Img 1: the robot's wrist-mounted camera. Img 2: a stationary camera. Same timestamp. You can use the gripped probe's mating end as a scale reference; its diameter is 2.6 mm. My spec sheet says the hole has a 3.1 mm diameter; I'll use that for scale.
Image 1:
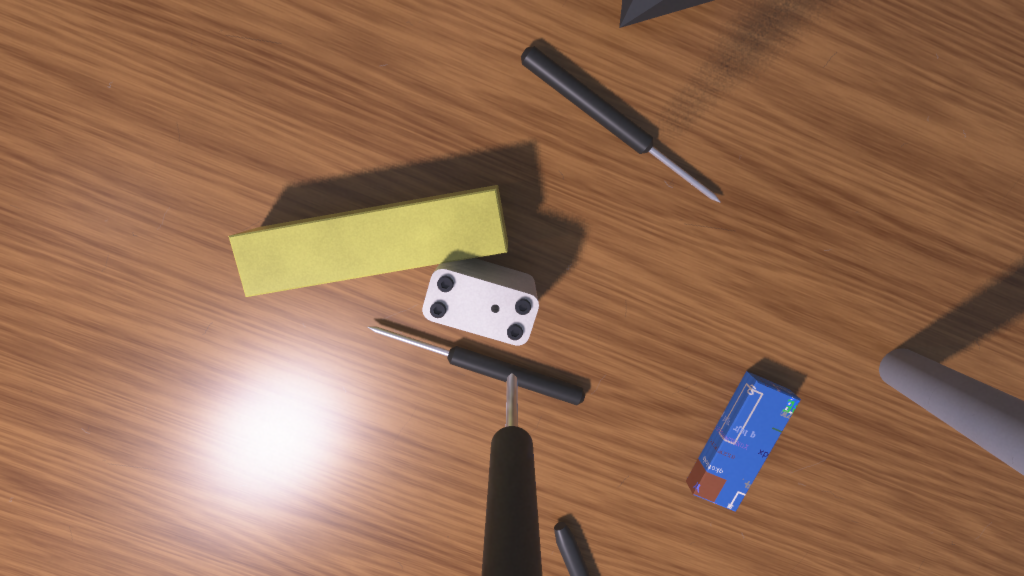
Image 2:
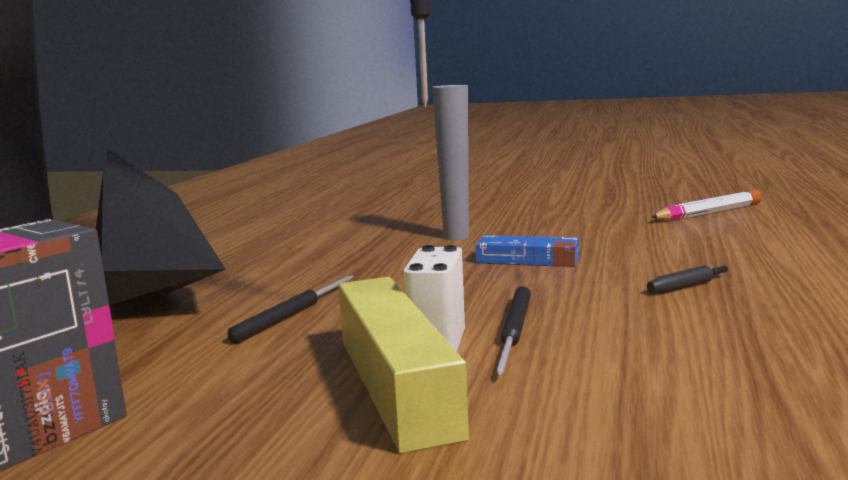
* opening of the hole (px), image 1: (495, 308)
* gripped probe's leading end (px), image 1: (511, 373)
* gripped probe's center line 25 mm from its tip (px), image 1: (511, 417)
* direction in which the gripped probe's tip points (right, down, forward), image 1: [0.00, -0.22, 0.98]
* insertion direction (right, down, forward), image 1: [0.00, -0.22, 0.98]
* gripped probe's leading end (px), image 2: (425, 107)
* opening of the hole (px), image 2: (433, 255)
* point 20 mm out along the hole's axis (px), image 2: (431, 210)
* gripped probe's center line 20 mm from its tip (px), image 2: (422, 58)
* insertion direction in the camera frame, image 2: [0.05, 0.97, 0.24]
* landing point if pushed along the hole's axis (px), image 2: (432, 252)
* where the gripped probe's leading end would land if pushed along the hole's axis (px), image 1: (512, 309)
